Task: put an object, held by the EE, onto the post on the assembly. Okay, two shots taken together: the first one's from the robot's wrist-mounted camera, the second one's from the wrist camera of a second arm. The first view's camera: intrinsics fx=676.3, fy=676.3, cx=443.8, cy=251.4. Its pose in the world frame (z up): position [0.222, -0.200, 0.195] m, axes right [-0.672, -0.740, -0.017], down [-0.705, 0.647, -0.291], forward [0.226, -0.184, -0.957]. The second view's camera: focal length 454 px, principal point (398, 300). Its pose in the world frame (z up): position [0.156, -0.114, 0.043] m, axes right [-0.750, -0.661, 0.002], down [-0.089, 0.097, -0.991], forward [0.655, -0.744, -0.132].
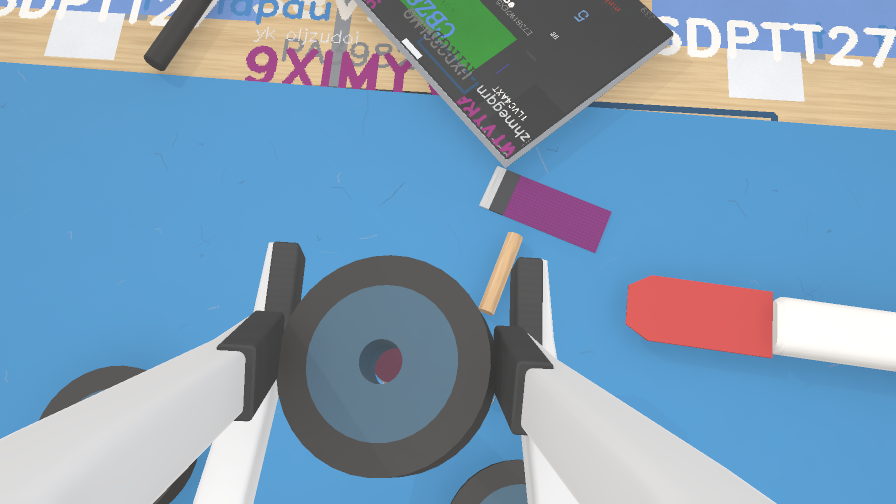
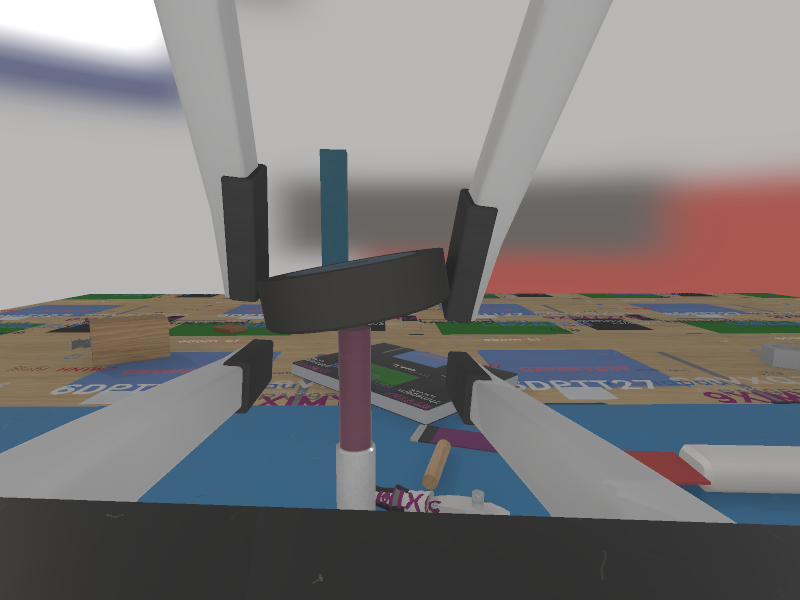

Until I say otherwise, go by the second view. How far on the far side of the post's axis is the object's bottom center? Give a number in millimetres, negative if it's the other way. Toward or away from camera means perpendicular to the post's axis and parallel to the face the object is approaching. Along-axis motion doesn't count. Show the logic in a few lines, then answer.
Bottom at (359, 310), post at (354, 327)
Gap along the axis ≈ 5.4 mm
Pushed straight on, it lands at (359, 328)
Its miss has a component of 1.2 px closer to the camera
Scale that way ≈ 0.66 px/mm
Offset = 1.2 / 0.66 = 1.8 mm
Final answer: -1.8

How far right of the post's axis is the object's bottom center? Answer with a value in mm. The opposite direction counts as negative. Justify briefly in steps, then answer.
Bottom at (359, 310), post at (354, 327)
Gap along the axis ≈ 5.4 mm
Pushed straight on, it lands at (359, 328)
Its miss has a component of 5.5 px right
Scale that way ≈ 3.49 px/mm
Offset = 5.5 / 3.49 = 1.6 mm
Final answer: 1.6
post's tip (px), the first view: (391, 364)
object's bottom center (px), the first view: (395, 369)
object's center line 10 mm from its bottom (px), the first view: (384, 363)
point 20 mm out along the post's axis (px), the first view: (383, 352)
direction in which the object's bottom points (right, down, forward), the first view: [0.19, 0.30, 0.94]
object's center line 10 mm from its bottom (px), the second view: (353, 275)
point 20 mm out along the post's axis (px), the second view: (353, 258)
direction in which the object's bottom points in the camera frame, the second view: [0.17, 0.98, 0.14]
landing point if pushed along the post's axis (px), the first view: (396, 371)

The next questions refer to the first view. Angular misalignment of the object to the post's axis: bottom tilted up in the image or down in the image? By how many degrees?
down, 1°
